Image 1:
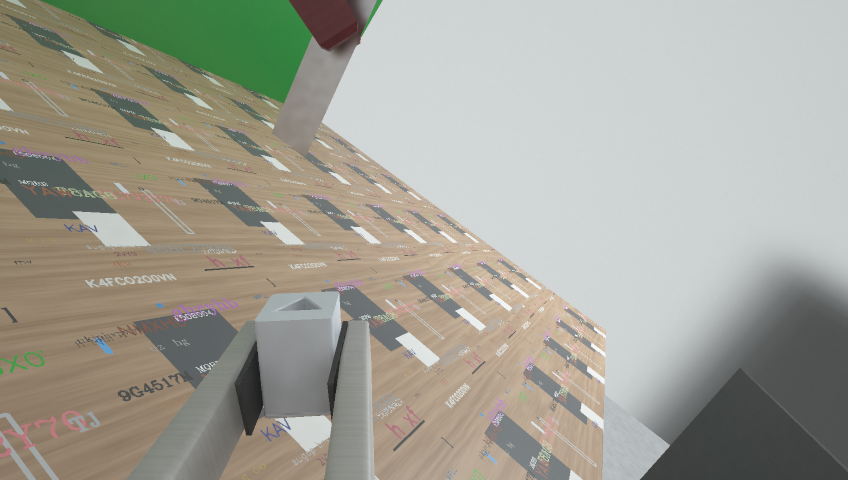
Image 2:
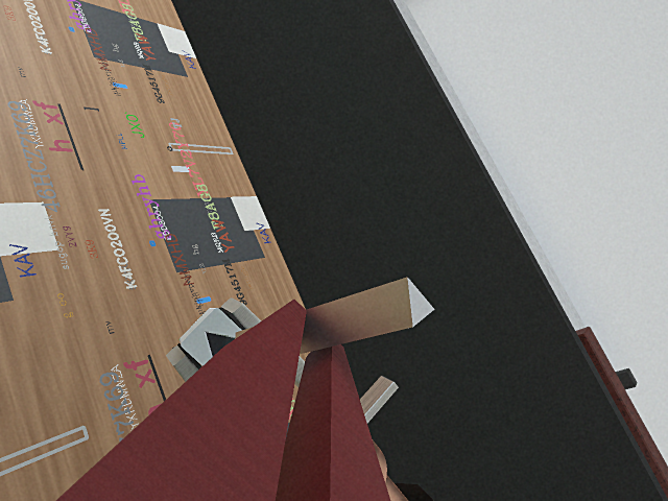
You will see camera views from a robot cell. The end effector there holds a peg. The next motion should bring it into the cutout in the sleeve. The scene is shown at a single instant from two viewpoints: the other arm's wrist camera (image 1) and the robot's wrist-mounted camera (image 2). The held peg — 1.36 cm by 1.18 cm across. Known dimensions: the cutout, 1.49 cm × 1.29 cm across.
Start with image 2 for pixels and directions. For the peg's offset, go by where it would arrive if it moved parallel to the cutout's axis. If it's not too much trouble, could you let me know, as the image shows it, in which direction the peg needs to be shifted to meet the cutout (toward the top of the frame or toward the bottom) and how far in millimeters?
Toward the bottom of the frame, 0.9 mm

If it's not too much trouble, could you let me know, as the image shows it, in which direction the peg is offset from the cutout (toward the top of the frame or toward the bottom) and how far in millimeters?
Toward the top of the frame, 0.9 mm

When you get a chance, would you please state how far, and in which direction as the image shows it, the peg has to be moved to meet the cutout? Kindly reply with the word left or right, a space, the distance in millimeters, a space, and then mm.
left 3.3 mm

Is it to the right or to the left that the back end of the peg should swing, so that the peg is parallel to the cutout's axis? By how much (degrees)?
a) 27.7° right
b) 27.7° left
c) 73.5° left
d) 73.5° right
b

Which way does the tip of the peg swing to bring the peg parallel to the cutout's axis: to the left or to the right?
right

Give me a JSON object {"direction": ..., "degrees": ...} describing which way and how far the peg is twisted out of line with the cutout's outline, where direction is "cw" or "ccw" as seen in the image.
{"direction": "cw", "degrees": 24.1}

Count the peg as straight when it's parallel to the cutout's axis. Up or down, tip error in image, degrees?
Down 12.9°
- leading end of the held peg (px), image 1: (295, 144)
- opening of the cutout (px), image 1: (300, 305)
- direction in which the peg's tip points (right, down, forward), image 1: [-0.48, 0.81, 0.34]
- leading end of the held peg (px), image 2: (243, 352)
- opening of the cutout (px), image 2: (219, 344)
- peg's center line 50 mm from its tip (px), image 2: (343, 324)
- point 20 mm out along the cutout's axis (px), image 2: (223, 347)
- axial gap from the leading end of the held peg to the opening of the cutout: 53.2 mm
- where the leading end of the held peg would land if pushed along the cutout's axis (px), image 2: (226, 342)
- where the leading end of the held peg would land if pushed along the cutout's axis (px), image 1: (308, 306)
